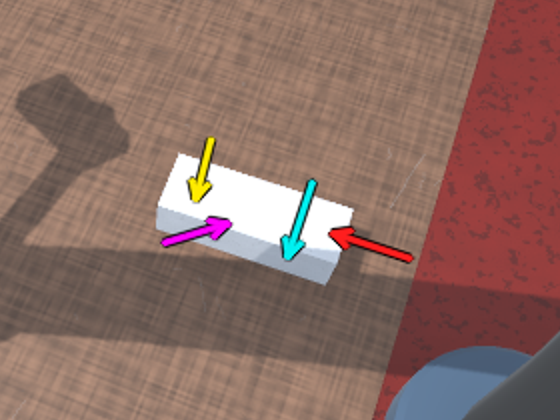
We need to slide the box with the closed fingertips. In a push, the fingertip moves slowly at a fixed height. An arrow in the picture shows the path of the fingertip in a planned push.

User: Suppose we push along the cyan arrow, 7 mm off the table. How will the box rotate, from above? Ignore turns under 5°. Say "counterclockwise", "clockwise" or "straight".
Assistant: clockwise
